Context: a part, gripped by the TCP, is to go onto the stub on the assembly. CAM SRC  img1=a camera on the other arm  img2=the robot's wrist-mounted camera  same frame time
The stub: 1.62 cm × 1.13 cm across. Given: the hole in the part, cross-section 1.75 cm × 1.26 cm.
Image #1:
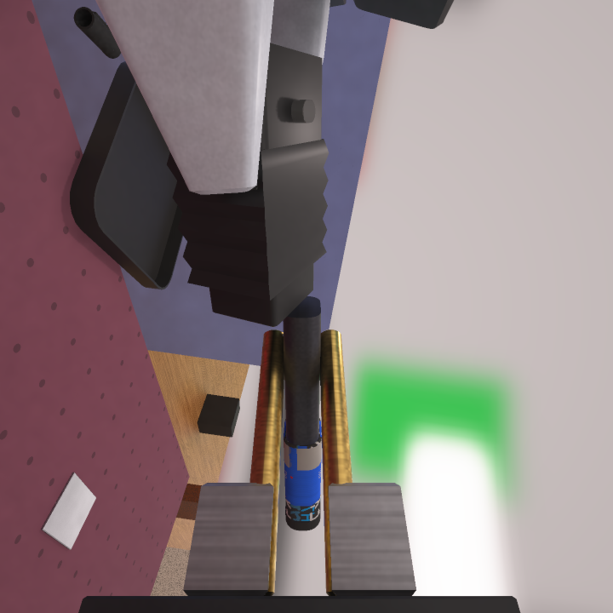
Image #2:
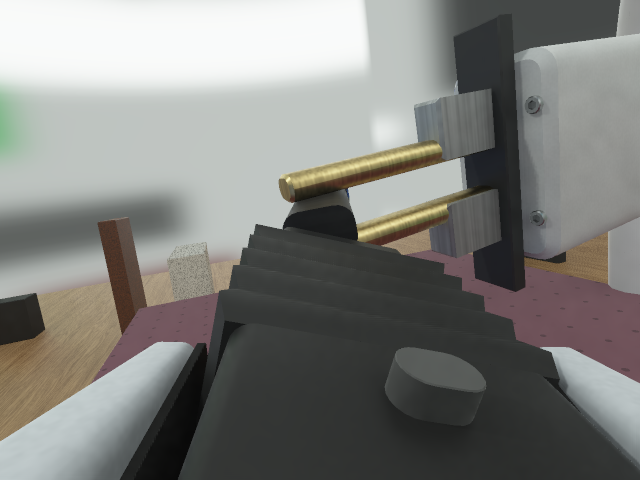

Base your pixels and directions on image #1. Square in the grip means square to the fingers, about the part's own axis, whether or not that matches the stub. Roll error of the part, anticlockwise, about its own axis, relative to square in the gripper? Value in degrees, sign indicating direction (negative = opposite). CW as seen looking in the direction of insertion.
-13
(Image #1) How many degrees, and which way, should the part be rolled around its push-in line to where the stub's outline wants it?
24° counterclockwise.
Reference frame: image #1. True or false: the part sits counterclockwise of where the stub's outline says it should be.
False.
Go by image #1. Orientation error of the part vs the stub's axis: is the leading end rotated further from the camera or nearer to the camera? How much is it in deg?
5° further
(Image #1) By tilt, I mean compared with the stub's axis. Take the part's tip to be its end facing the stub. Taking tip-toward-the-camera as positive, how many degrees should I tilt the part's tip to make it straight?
5 degrees
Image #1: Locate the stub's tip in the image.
(302, 306)
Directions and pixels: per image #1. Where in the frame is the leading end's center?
(265, 300)
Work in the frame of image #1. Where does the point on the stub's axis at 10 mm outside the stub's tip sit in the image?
(301, 274)
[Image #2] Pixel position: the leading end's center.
(332, 282)
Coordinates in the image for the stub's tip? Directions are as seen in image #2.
(320, 233)
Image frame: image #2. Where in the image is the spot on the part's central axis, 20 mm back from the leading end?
(343, 329)
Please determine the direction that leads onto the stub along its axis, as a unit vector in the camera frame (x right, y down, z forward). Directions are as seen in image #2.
[0.02, -0.26, 0.96]
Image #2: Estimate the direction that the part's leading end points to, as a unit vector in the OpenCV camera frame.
[-0.06, -0.25, 0.97]
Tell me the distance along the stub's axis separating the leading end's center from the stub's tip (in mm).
2.3
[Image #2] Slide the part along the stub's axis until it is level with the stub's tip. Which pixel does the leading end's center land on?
(332, 278)
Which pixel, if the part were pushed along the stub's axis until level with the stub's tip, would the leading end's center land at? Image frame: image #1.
(266, 307)
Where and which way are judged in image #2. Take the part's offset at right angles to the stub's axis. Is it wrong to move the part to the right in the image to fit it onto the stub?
Yes
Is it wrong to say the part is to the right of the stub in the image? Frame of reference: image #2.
No
